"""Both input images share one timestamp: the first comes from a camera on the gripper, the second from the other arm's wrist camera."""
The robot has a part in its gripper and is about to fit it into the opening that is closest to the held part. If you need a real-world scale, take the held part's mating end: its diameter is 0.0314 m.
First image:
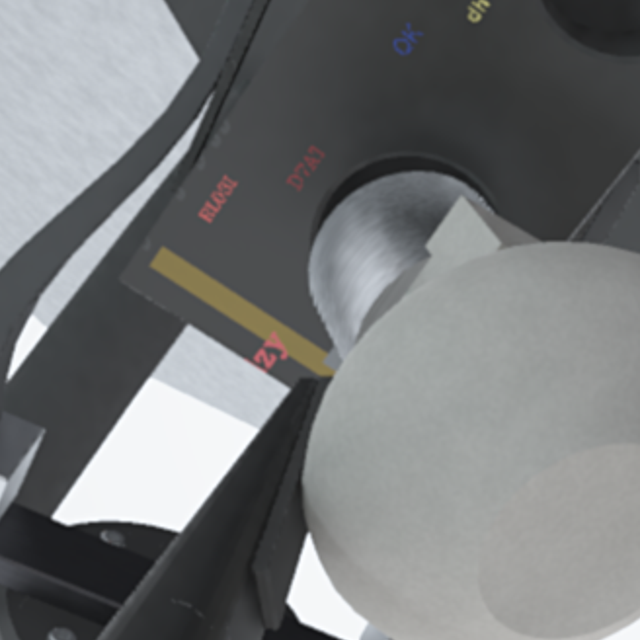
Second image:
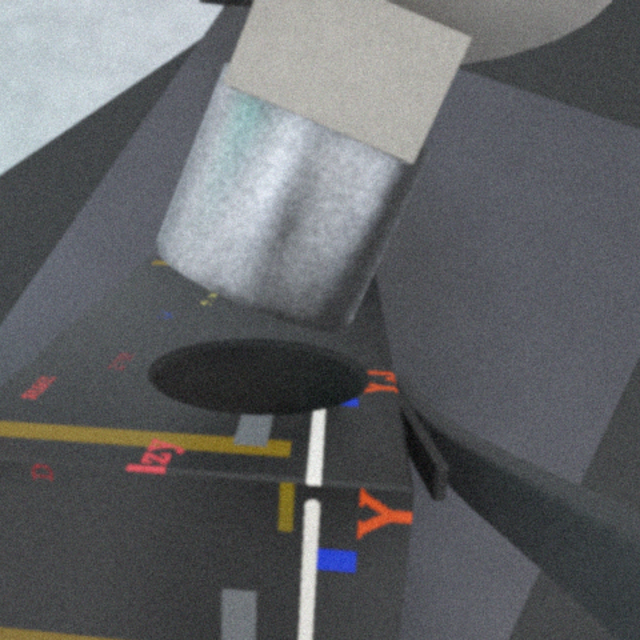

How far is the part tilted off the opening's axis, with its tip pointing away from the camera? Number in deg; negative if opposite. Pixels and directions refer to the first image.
-4
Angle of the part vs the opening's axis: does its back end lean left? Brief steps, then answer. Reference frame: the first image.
Tip at [404, 260]
50 mm back along its center line: [518, 433]
If it were straight, that would be at [376, 397]
The difference has a component of 147.9 px right
At about 8.02 px/mm, that's 147.9 / 8.02 = 18.4 mm
Its back end leans asin(18.4 / 50) = 22° that way, so its tip points left
=> no
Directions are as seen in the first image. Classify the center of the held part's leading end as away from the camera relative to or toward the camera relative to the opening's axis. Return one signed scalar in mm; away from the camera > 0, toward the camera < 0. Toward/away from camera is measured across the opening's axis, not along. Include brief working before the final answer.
The first image: tip at [404, 260], opening at [410, 249]
The second image: tip at [251, 288], opening at [258, 371]
Let g be the gap along the axis, d the offset away from the first image's camera, and s the offset to the right in the first image
s ≈ -0.6 mm
In the first image it looks 1.9 mm out along the axis: 0.33 g + 0.94 d = 1.9
In the second image it looks 12.5 mm out along the axis: 0.94 g - 0.32 d + 0.11 s = 12.5
Solving: g = 12.6 mm, d = -2.4 mm
=> -2.4
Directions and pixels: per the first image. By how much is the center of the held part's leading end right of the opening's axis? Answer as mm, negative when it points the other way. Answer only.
-0.6
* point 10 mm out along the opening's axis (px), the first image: [406, 269]
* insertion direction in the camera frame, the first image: [-0.03, -0.39, 0.92]
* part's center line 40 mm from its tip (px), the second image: [365, 22]
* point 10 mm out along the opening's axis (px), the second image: [260, 308]
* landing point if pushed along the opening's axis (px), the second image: [249, 367]
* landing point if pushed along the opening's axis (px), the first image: [409, 235]
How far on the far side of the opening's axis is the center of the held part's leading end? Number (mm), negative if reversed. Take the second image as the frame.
2.1
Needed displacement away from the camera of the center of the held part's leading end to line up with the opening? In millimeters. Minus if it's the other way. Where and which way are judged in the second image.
-2.1
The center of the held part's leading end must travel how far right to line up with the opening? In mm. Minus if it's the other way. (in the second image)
1.4
